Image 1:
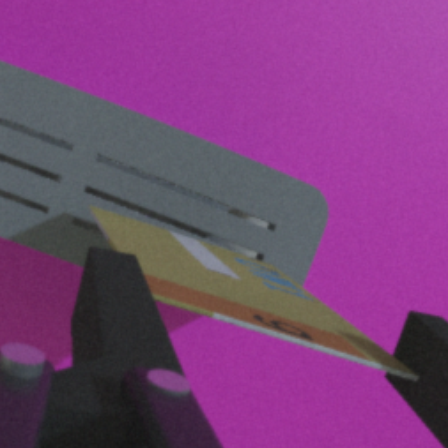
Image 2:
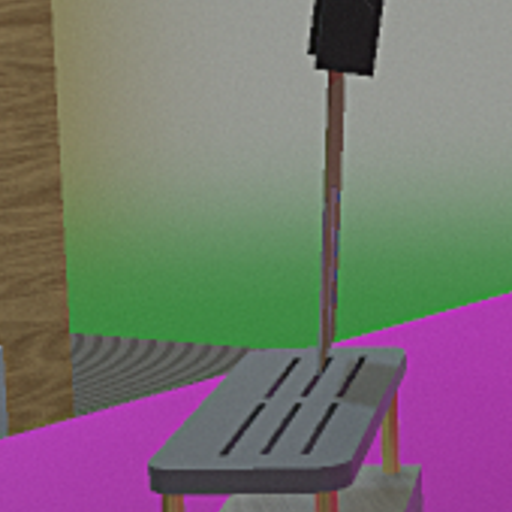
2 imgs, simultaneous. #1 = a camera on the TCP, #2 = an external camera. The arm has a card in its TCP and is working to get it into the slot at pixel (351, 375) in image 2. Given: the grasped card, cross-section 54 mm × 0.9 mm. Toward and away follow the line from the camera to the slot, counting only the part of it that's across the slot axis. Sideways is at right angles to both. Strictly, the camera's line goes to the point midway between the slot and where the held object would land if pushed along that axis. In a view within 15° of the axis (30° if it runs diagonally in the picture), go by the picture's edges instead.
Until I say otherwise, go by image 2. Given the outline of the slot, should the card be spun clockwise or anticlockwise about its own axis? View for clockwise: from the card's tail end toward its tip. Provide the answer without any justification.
clockwise
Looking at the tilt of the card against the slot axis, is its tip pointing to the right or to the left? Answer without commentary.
left
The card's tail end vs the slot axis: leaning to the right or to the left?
right
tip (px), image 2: [326, 354]
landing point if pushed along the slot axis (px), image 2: [327, 375]
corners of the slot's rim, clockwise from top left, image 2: [360, 356], [366, 356], [342, 396], [335, 396]
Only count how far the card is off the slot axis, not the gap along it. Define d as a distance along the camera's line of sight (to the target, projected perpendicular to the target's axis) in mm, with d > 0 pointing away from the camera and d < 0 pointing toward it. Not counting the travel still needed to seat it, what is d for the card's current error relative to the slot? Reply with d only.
2
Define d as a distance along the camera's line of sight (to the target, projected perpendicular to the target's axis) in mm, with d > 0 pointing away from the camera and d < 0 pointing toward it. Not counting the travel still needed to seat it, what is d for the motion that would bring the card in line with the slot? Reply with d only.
-2
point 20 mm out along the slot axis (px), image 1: [183, 267]
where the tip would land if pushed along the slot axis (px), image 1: [177, 234]
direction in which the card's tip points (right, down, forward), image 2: [-0.05, 0.99, 0.15]
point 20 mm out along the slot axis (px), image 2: [349, 298]
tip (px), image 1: [182, 236]
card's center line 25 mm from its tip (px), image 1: [204, 257]
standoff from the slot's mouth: 5 mm
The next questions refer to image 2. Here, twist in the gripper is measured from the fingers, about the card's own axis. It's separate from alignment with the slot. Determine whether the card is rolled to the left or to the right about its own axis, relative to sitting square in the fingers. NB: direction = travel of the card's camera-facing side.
left
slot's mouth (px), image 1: [165, 255]
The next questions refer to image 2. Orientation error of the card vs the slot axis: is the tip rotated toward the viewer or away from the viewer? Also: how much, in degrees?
1° away
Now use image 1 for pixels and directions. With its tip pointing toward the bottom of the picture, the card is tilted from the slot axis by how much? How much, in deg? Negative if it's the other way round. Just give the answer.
-5
